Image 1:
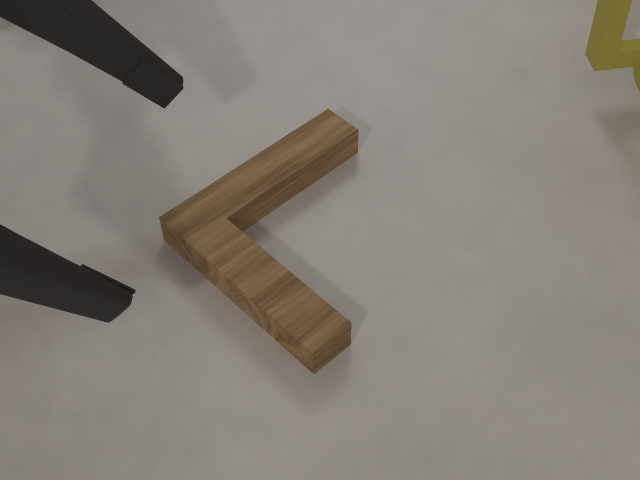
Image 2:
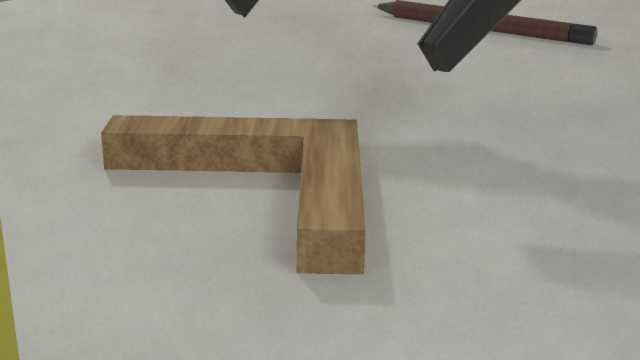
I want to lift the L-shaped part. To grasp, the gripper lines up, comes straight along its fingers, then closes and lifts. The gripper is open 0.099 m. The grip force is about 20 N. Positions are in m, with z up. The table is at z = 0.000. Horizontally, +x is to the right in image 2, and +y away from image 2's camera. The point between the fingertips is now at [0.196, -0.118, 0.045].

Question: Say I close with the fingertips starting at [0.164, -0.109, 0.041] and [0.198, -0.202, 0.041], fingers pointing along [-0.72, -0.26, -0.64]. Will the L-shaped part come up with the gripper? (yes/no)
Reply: no
